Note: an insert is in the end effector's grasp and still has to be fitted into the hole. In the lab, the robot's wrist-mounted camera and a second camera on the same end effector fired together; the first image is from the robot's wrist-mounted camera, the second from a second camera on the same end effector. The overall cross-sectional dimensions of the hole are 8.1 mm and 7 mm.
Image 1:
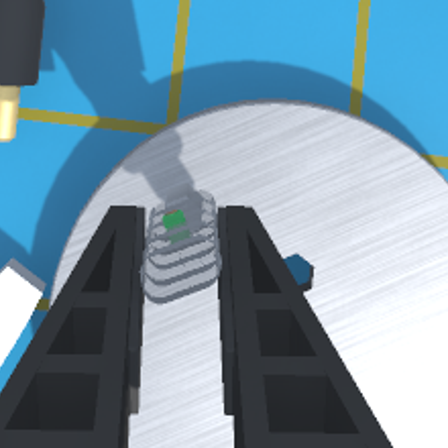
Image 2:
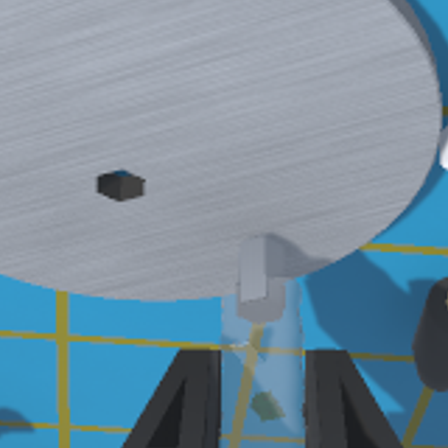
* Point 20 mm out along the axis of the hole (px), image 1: (308, 314)
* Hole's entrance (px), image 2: (120, 186)
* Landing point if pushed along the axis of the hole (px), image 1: (183, 200)
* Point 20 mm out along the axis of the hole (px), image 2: (106, 308)
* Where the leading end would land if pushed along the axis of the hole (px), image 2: (260, 239)
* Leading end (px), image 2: (260, 249)
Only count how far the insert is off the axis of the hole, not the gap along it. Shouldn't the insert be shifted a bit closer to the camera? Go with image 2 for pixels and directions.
Yes
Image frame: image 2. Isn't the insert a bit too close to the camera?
No
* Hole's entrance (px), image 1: (294, 275)
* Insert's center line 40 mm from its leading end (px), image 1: (180, 273)
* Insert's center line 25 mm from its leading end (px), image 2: (262, 406)
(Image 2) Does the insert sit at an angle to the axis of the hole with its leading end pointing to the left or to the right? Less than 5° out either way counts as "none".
none
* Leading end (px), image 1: (183, 202)
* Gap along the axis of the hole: 1.8 mm
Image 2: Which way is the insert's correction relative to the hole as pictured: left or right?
Left
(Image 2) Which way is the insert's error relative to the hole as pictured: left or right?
Right
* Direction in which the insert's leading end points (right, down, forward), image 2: [0.00, -0.66, 0.75]
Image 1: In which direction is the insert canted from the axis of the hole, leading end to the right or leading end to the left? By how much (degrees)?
Right, 1°
